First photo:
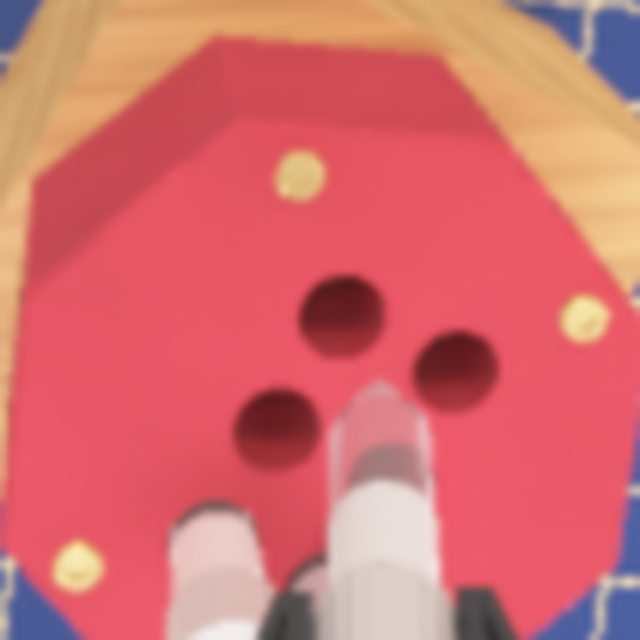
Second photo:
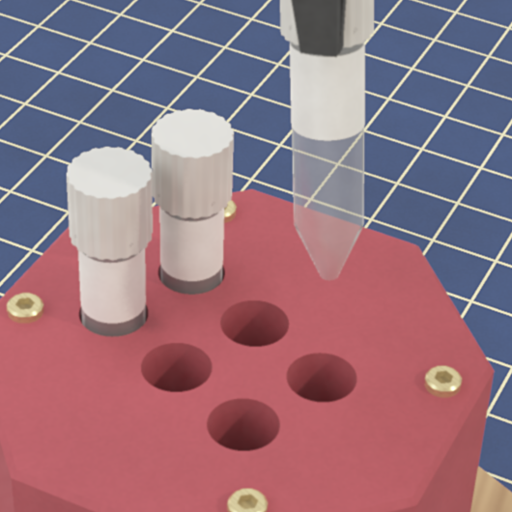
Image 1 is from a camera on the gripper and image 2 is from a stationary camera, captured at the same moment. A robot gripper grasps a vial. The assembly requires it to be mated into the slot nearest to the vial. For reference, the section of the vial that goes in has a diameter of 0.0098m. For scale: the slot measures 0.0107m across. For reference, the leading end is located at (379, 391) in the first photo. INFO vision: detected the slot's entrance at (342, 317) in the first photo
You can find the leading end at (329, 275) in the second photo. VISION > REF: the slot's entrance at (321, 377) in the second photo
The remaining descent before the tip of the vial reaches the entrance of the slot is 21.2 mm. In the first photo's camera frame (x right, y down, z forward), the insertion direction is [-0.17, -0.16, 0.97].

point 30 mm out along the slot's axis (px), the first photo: (382, 431)
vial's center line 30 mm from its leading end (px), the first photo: (383, 566)
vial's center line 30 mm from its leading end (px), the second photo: (327, 84)
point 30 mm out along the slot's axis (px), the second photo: (333, 223)
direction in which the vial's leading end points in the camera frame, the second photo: [-0.01, 0.85, 0.52]
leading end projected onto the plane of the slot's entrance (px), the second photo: (321, 382)
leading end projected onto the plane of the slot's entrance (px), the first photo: (351, 314)

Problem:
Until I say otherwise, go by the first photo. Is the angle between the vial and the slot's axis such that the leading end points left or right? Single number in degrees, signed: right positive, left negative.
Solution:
10

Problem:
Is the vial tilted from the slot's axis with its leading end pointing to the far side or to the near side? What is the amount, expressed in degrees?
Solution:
near side, 4°

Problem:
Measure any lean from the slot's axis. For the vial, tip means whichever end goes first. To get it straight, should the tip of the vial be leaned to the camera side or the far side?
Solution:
Lean it 4° to the far side.

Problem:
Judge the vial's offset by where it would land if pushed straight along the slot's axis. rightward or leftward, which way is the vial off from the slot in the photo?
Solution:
rightward

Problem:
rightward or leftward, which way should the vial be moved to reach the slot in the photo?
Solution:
leftward

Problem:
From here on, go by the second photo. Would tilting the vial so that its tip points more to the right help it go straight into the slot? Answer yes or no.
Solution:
no

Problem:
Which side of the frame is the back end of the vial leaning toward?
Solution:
Left

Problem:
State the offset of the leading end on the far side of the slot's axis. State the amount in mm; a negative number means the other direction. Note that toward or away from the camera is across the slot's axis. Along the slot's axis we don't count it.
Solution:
-1

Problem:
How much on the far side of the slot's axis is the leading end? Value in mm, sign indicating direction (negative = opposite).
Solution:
-1
